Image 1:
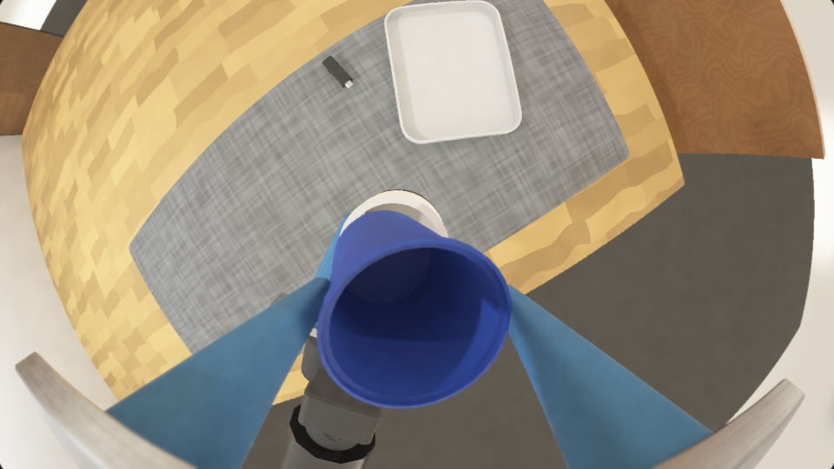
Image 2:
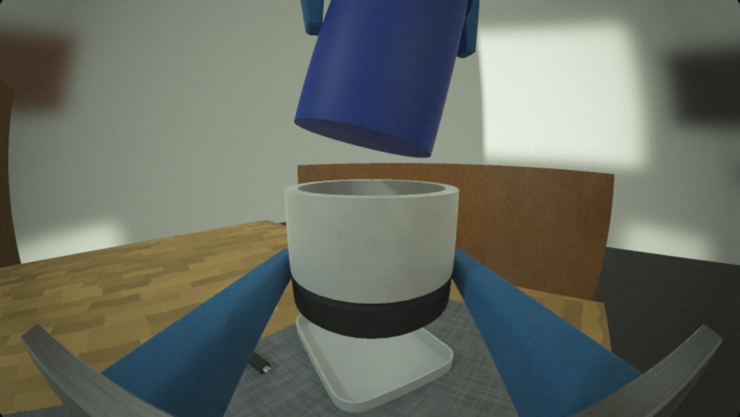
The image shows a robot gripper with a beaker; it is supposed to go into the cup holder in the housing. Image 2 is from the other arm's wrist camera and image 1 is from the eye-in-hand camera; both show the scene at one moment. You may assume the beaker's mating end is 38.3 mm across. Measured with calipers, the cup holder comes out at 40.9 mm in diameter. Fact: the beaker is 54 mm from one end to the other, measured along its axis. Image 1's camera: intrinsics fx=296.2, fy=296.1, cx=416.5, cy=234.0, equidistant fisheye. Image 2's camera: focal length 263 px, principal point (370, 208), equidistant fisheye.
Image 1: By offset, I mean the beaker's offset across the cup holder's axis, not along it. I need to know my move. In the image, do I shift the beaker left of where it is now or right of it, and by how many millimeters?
Right of it, 3 mm

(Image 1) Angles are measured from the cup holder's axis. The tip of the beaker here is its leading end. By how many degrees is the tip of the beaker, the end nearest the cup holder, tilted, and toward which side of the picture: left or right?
14° to the left

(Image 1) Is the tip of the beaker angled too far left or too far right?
Too far left

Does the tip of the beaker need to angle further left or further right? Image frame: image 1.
Further right
